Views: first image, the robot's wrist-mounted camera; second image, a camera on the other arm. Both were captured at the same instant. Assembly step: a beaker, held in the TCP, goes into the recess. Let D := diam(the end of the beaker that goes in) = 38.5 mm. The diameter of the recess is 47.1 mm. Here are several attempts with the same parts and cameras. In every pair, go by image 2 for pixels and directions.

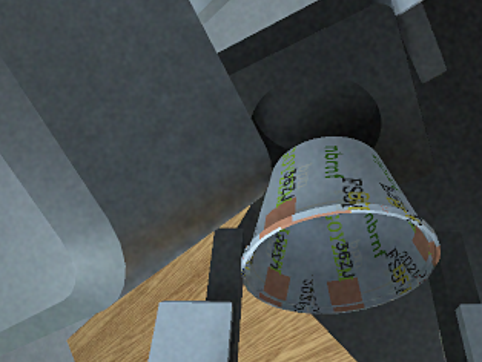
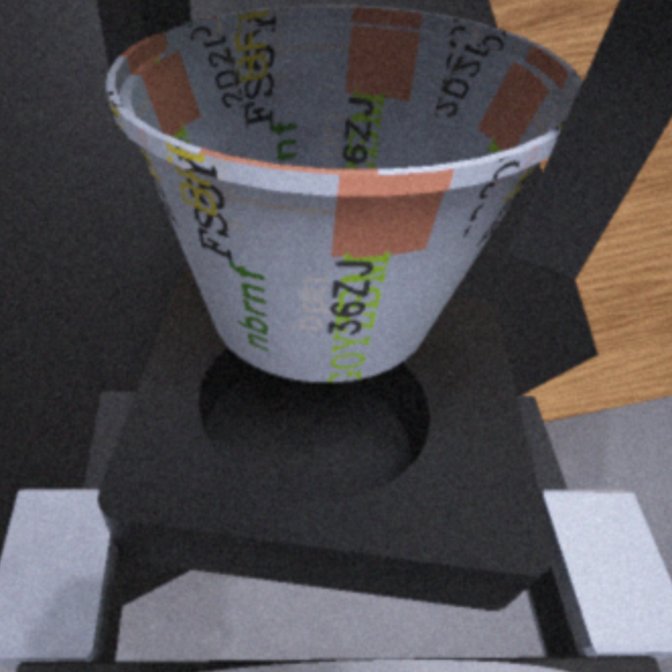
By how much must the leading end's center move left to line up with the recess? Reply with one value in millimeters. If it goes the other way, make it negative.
-1.9
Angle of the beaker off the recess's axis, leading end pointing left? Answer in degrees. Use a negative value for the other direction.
-3.2
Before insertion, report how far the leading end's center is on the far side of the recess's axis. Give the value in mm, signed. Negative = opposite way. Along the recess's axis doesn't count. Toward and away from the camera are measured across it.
4.2
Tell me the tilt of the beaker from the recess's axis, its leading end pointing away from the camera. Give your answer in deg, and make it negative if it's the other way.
-0.3
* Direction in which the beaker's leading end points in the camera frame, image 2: [0.01, 0.62, 0.78]
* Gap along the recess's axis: 20.0 mm

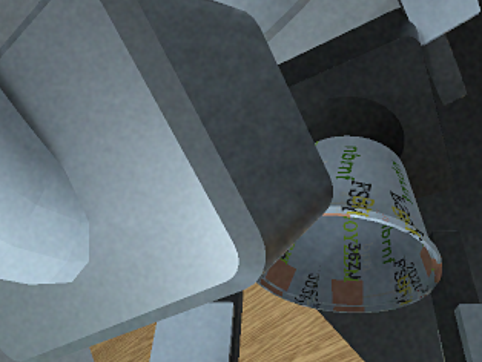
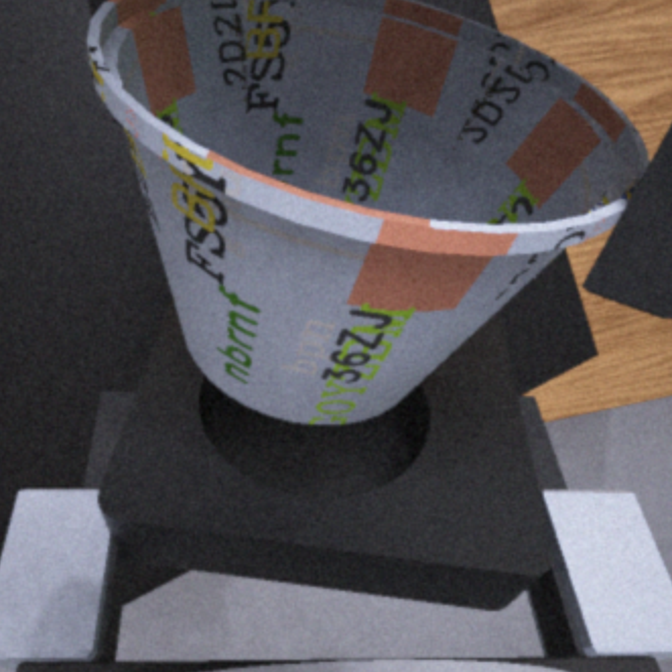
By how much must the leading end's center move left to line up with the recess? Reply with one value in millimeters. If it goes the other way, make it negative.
-3.7
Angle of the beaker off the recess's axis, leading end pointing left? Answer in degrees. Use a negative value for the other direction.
6.2
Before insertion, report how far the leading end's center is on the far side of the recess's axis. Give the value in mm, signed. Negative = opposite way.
-7.6
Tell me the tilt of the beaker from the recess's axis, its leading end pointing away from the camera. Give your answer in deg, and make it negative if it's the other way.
0.8
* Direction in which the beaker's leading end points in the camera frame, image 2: [-0.15, 0.58, 0.80]
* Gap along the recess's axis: 24.1 mm

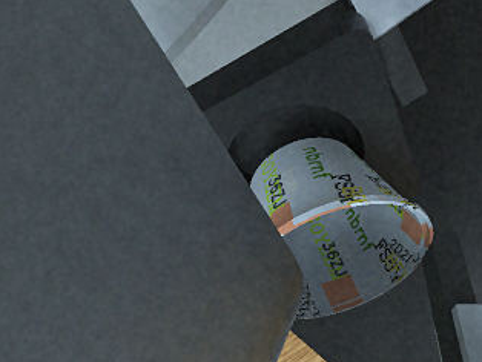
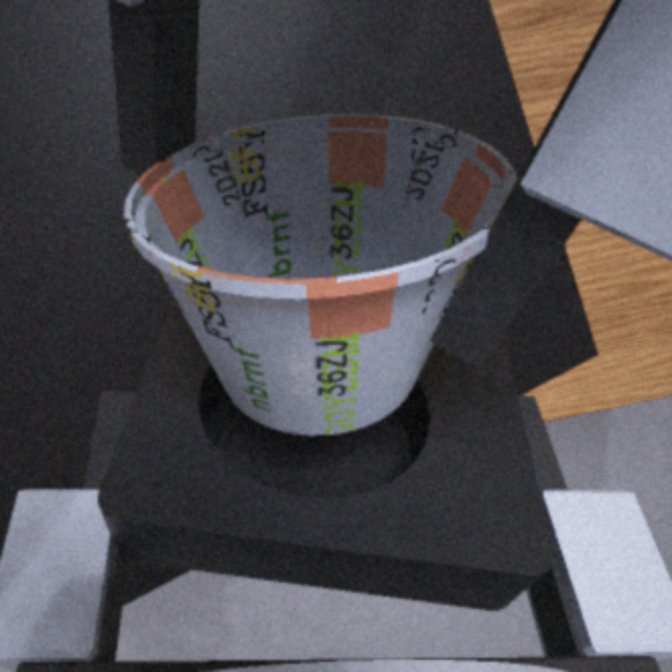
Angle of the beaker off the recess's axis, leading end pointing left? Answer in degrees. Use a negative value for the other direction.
-8.4
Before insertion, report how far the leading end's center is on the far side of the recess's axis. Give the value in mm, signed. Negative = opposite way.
5.0
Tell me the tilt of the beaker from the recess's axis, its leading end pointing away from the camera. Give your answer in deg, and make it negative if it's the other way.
-2.9
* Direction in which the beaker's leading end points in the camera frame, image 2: [0.09, 0.67, 0.74]
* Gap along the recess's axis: 4.7 mm

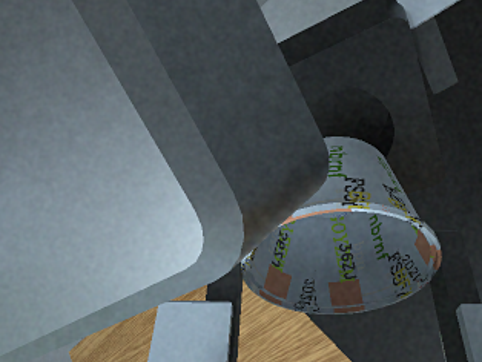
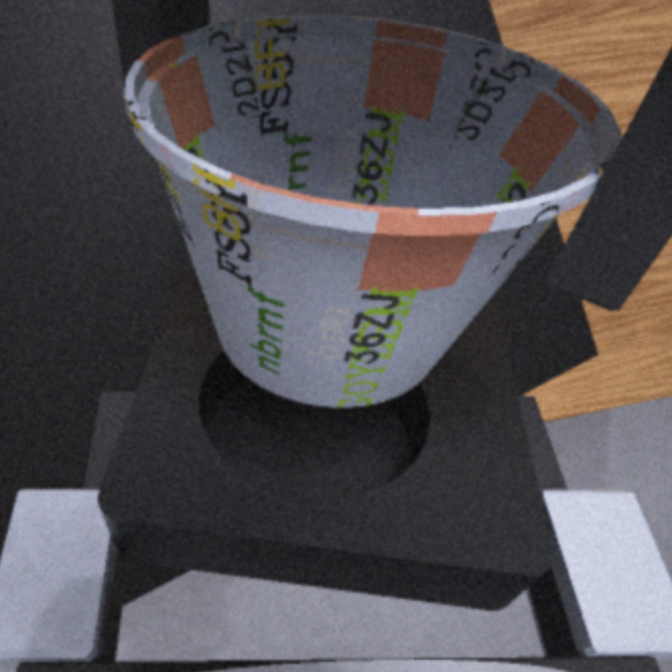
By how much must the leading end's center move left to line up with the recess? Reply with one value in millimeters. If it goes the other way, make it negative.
0.0
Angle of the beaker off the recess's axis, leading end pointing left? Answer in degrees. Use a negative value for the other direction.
0.0
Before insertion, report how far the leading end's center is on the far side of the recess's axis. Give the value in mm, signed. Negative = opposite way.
0.0
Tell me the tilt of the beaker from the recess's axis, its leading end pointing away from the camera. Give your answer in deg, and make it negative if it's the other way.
0.0
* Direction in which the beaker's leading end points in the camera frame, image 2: [-0.05, 0.61, 0.79]
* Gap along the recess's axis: 19.4 mm

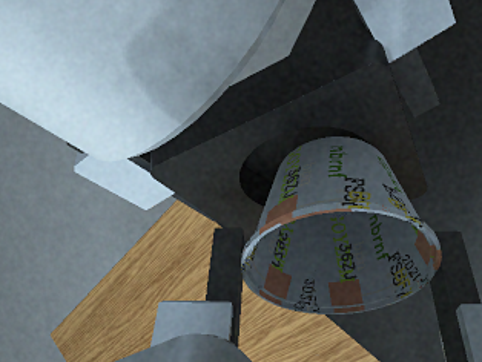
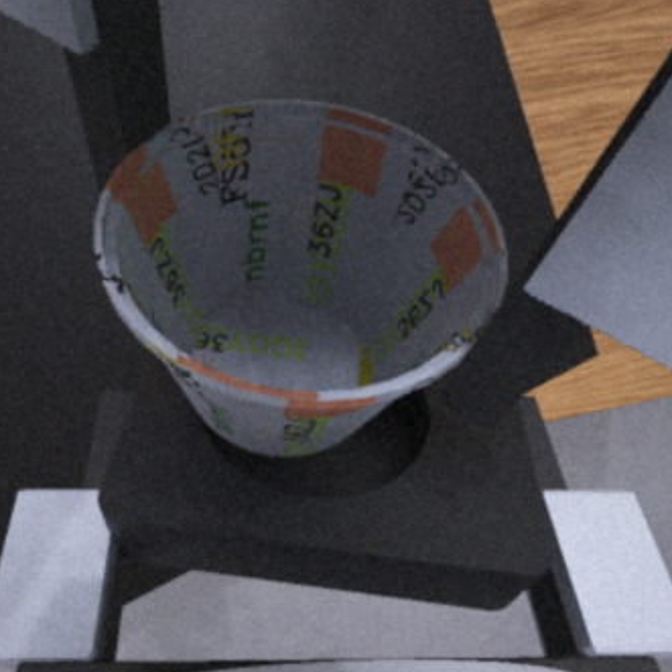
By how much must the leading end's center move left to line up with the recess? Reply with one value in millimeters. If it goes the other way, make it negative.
-7.4
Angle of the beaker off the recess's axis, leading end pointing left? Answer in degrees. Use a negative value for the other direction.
2.4
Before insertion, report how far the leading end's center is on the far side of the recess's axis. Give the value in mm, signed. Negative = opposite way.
3.1
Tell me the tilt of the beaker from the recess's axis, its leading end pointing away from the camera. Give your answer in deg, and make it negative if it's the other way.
11.0
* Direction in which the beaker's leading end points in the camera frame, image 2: [-0.06, 0.44, 0.89]
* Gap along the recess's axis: 3.9 mm

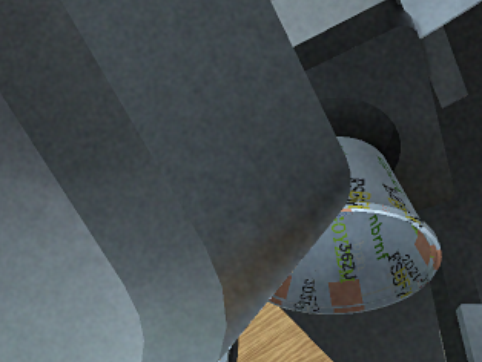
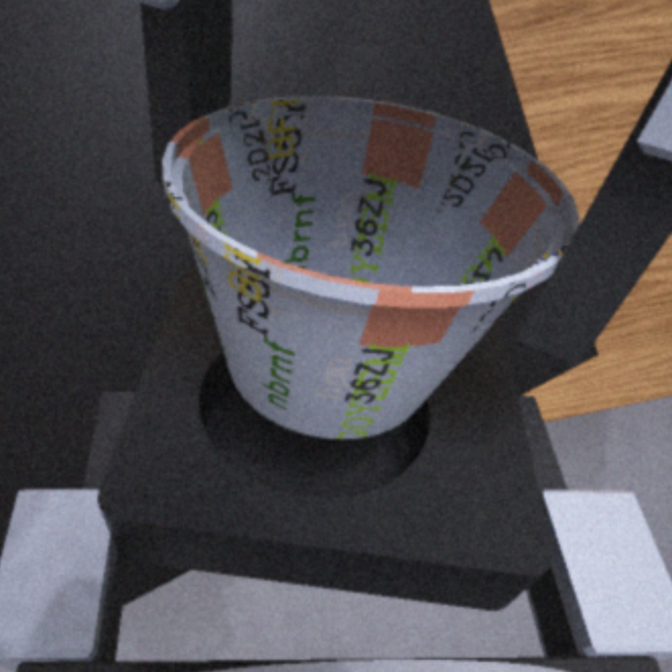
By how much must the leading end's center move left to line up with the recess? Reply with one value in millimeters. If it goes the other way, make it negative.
1.3
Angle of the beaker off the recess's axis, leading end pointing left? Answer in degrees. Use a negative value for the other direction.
1.2
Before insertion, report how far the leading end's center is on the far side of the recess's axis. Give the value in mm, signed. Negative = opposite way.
2.7
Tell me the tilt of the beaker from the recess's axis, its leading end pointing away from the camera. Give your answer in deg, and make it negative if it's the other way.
-2.0
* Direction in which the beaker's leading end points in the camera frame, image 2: [-0.08, 0.63, 0.77]
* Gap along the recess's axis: 8.0 mm
